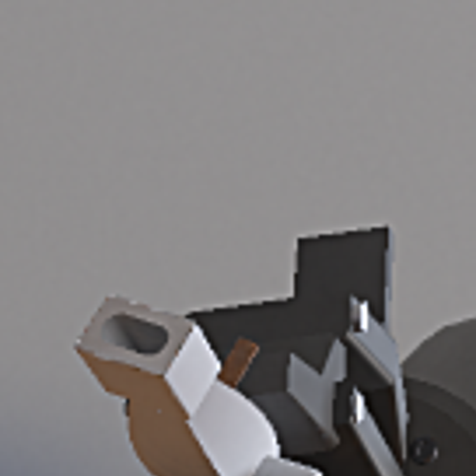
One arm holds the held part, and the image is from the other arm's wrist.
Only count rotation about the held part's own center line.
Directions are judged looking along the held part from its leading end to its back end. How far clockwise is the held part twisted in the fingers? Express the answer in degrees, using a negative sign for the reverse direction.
25.8

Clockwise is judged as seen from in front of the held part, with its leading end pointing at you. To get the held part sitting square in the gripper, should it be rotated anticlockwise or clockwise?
Anticlockwise

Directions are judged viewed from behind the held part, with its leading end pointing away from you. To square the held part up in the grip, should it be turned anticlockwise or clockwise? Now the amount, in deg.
25.8° clockwise

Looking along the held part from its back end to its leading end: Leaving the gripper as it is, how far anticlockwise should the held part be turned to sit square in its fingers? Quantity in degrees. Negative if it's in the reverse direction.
-25.8
